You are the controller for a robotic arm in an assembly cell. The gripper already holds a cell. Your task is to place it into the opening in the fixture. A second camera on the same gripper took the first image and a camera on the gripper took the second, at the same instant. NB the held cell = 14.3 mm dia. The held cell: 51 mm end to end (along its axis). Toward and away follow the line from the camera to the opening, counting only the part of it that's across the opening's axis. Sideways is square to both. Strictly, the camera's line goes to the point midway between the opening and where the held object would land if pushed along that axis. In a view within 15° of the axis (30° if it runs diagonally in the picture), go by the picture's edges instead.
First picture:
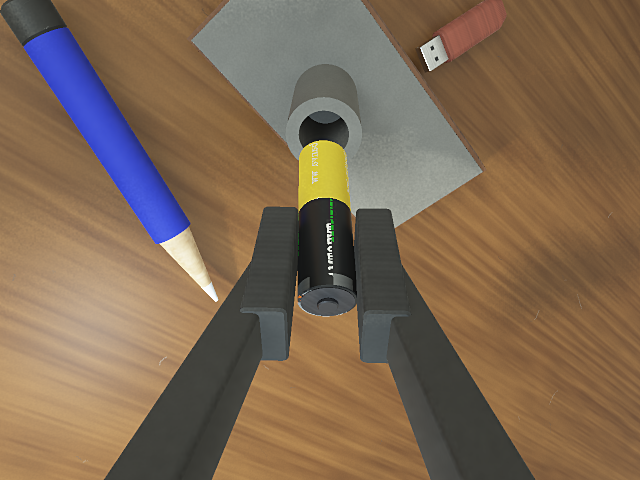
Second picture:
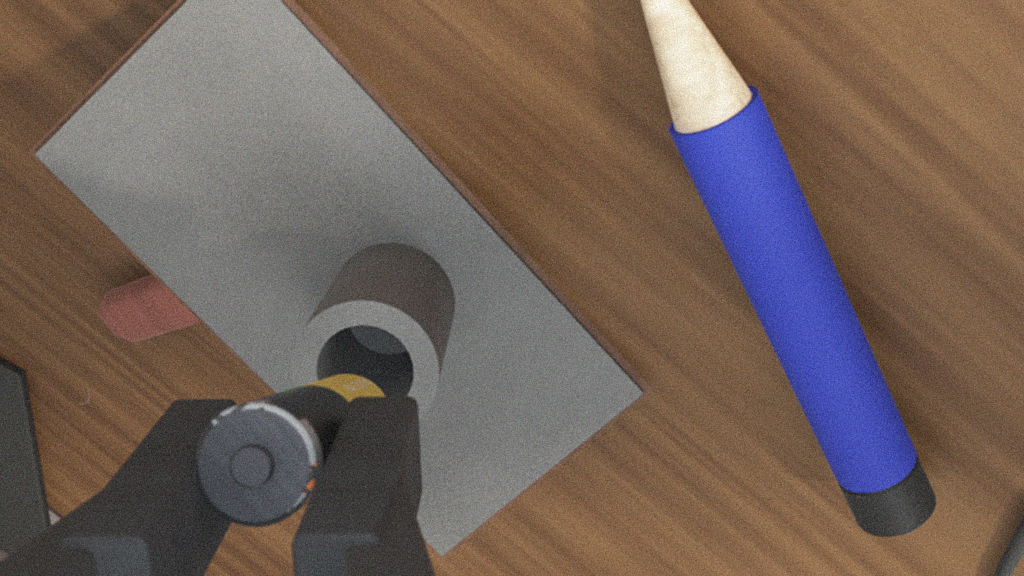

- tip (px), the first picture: (322, 158)
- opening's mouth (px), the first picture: (323, 135)
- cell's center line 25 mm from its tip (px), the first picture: (325, 221)
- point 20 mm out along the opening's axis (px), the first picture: (322, 161)
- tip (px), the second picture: (347, 419)
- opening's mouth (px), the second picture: (365, 371)
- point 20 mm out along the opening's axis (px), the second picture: (346, 416)
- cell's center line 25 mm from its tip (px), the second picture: (307, 438)
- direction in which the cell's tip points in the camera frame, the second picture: [0.08, 0.00, 1.00]
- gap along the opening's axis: 19.5 mm
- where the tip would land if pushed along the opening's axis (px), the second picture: (365, 375)
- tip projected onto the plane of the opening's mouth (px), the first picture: (323, 133)
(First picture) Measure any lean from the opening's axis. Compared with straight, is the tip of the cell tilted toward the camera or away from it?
The tip is tilted 17° toward the camera.
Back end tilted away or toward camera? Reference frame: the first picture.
away
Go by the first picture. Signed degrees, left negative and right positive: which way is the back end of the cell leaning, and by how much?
+3°
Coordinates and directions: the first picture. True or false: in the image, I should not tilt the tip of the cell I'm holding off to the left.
True
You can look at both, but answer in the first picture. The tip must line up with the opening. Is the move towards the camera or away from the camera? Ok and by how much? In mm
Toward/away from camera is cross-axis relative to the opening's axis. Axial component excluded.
0.7 mm away
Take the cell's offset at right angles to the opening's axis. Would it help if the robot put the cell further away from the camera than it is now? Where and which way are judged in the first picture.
Yes
